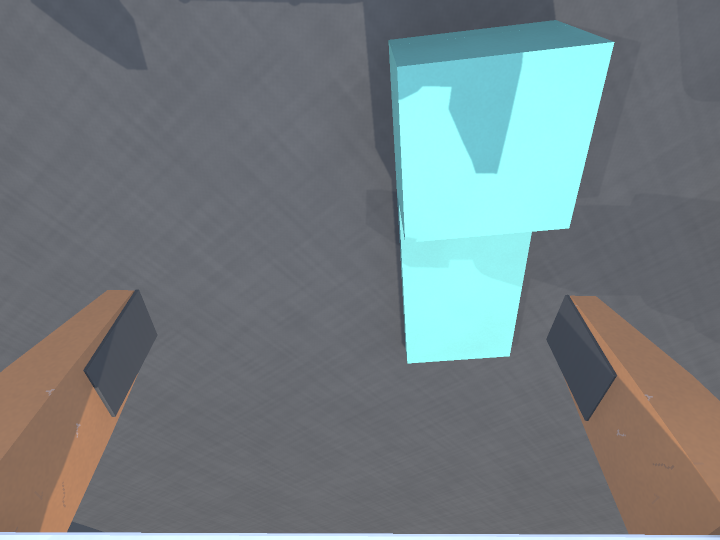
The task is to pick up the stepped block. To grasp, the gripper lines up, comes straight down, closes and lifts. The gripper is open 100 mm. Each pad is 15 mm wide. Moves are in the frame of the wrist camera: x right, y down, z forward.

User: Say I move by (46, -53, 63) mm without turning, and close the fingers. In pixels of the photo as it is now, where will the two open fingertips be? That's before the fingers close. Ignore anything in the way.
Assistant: (347, 162) and (596, 166)

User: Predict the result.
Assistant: It's held firmly, and lifts cleanly.
